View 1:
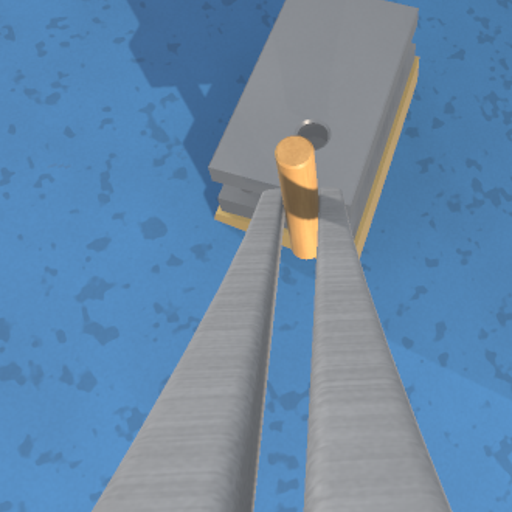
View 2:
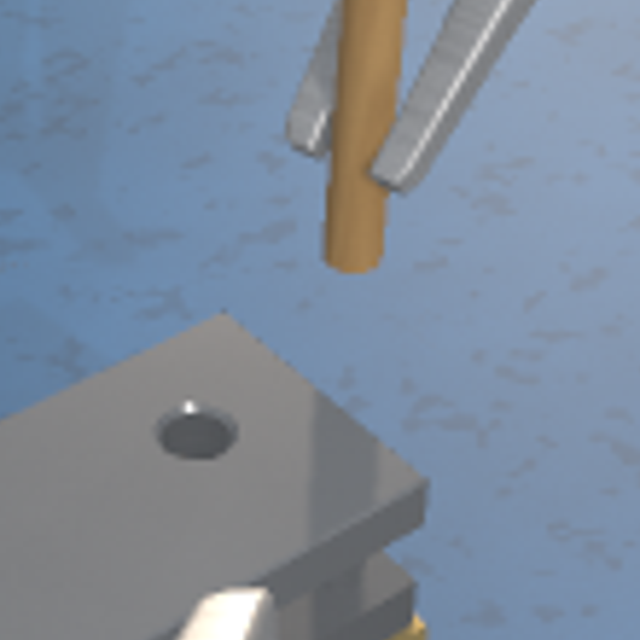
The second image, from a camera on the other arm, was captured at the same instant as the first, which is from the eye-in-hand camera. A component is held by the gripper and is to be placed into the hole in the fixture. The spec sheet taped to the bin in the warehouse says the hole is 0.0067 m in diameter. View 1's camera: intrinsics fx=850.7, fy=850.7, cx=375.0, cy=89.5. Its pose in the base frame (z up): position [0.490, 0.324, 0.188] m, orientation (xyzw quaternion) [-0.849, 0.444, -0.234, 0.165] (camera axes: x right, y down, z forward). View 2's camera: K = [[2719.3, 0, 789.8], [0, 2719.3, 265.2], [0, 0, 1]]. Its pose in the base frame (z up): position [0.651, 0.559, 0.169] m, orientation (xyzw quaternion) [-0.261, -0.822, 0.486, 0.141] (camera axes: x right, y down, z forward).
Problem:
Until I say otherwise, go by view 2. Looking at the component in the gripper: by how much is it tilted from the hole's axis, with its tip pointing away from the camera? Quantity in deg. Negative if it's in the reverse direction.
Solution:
0
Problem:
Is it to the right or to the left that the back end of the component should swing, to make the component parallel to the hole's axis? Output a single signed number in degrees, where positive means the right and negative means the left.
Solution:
0
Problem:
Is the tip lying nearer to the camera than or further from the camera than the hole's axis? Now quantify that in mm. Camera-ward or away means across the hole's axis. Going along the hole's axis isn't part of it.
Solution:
further, 23.2 mm
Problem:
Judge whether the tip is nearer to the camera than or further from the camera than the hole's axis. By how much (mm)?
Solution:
further, 23.2 mm
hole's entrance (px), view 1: (312, 134)
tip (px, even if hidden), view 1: (307, 245)
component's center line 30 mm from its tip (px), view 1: (296, 168)
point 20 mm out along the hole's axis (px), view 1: (307, 80)
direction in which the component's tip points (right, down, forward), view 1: [-0.01, 0.57, 0.82]
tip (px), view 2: (352, 257)
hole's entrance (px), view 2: (196, 432)
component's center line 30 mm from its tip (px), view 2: (373, 17)
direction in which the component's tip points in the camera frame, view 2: [-0.17, 0.77, 0.62]
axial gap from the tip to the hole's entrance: 3.9 mm
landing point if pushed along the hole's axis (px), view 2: (349, 286)
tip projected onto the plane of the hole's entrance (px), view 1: (308, 253)
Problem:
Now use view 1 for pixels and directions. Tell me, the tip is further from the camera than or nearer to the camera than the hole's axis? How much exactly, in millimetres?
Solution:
nearer, 26.9 mm
